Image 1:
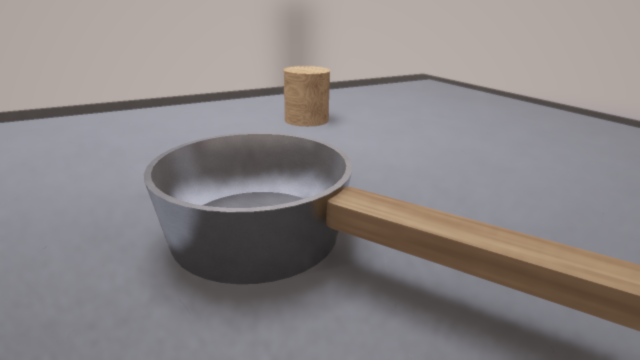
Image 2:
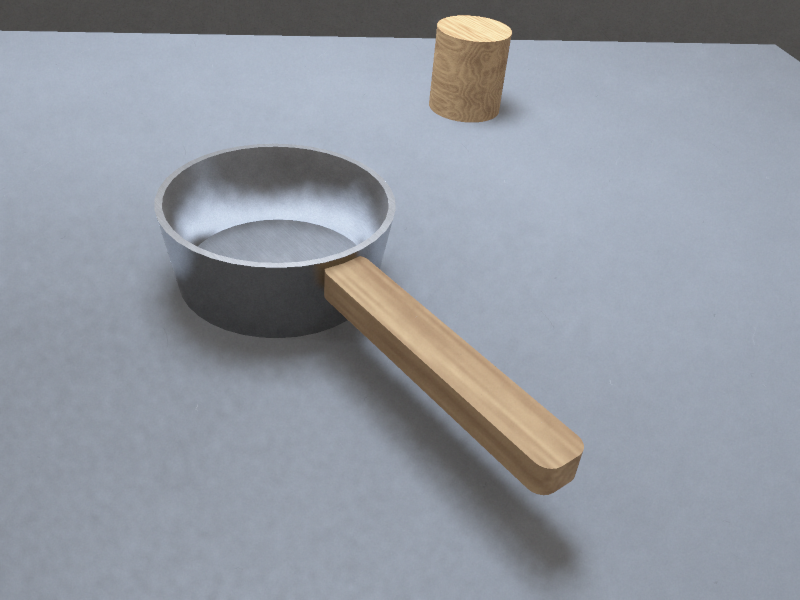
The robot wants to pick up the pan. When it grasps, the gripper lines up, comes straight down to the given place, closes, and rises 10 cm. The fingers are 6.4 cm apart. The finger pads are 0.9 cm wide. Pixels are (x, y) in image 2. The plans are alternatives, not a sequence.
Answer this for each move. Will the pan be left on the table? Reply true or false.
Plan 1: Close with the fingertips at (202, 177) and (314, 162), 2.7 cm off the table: true
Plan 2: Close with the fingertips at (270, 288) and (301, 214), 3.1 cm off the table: true
